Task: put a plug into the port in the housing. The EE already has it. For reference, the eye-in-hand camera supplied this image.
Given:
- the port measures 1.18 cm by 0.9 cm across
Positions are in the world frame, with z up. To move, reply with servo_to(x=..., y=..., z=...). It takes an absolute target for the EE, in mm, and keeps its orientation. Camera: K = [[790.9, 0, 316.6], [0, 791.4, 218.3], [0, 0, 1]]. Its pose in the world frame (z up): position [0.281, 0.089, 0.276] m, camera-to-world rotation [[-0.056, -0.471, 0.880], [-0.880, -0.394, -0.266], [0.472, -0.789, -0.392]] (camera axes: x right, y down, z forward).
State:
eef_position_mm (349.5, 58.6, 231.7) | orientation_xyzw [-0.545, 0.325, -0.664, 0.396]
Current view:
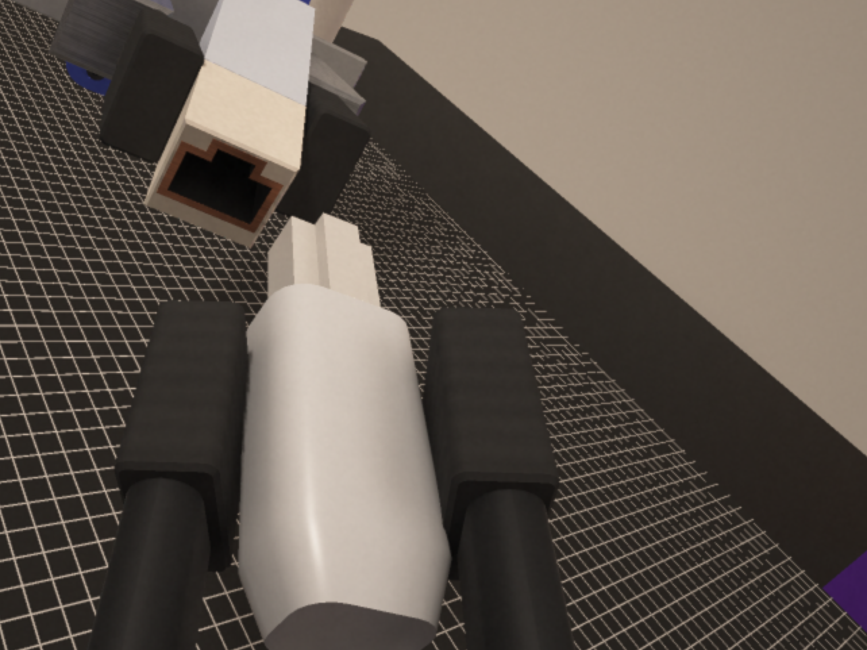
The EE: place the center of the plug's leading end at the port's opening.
servo_to(x=352.9, y=73.2, z=232.1)
